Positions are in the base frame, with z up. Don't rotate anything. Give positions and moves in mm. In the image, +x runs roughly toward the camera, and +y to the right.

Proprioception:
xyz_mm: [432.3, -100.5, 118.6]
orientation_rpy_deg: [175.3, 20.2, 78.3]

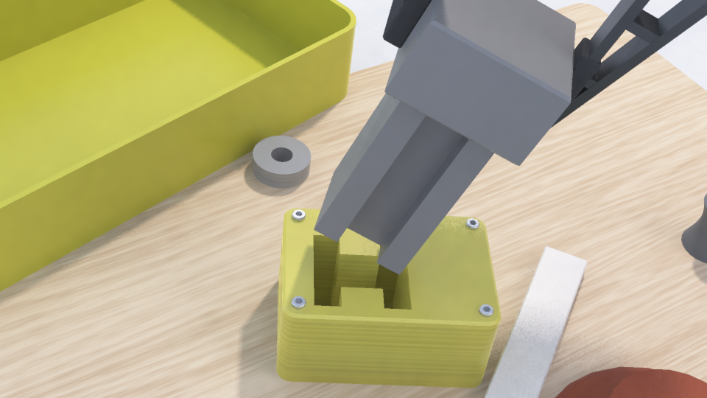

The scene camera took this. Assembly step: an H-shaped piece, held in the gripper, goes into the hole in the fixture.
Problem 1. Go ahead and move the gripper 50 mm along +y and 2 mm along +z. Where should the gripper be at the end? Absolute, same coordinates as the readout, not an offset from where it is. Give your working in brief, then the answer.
Now at [432.3, -100.5, 118.6]
Move by [0.0, 50.0, 2.0]
x: 432.3 + 0.0 = 432.3
y: -100.5 + 50.0 = -50.5
z: 118.6 + 2.0 = 120.6
So: [432.3, -50.5, 120.6]
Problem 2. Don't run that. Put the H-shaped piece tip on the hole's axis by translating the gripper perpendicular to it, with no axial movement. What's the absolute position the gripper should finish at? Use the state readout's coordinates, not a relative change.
[439.7, -100.1, 118.6]
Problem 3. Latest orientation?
[175.3, 20.2, 78.3]
